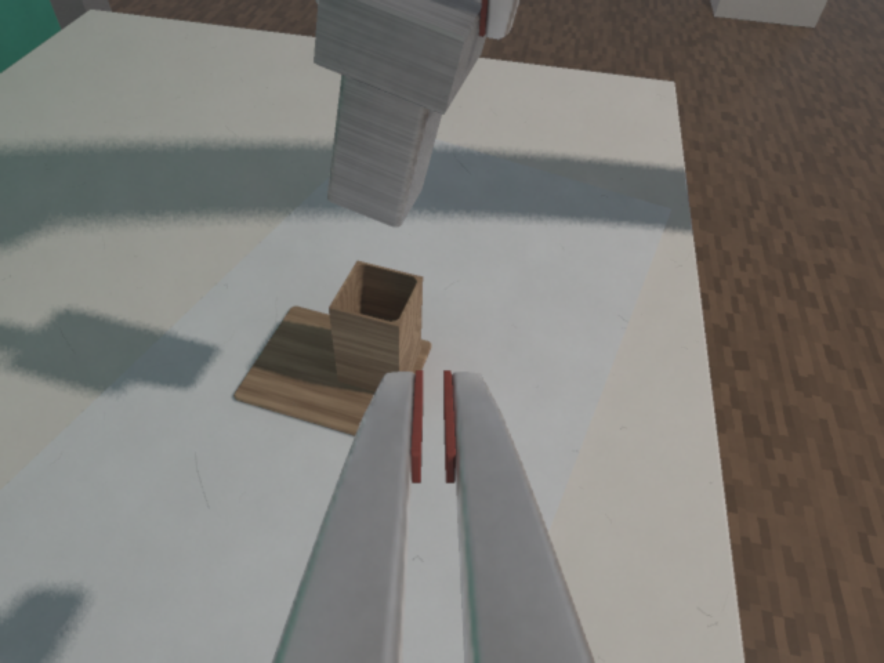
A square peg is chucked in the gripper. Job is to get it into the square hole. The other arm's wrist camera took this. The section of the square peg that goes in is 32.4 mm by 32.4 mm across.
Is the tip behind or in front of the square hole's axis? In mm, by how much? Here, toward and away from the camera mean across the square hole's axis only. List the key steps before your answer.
Tip at x=376, y=191, square hole at x=377, y=291
Gap along the axis ≈ 79.0 mm
Pushed straight in, it lands at x=381, y=319
Its miss has a component of 28.2 px toward the viewer
Scale that way ≈ 1.39 px/mm
Offset = 28.2 / 1.39 = 20.3 mm
Final answer: In front, 20.3 mm
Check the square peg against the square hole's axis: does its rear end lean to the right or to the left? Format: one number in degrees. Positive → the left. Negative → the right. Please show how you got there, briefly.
Tip at x=376, y=191
50 mm back along its center line: x=397, y=83
If it were straight, that would be at x=371, y=75
The difference has a component of 25.7 px to the right
At about 2.82 px/mm, that's 25.7 / 2.82 = 9.1 mm
Its rear end leans asin(9.1 / 50) = 10° that way, so its tip points to the left
Final answer: -10
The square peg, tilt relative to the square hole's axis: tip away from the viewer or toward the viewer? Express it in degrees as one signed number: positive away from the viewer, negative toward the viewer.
4
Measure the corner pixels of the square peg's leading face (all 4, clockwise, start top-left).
x=355, y=156, x=424, y=184, x=399, y=229, x=324, y=199
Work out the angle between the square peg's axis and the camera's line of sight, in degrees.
50 degrees
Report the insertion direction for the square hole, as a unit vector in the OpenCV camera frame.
[-0.03, 0.66, 0.75]
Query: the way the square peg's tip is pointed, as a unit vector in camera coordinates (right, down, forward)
[-0.22, 0.60, 0.77]
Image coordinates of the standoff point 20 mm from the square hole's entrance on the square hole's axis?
x=375, y=263
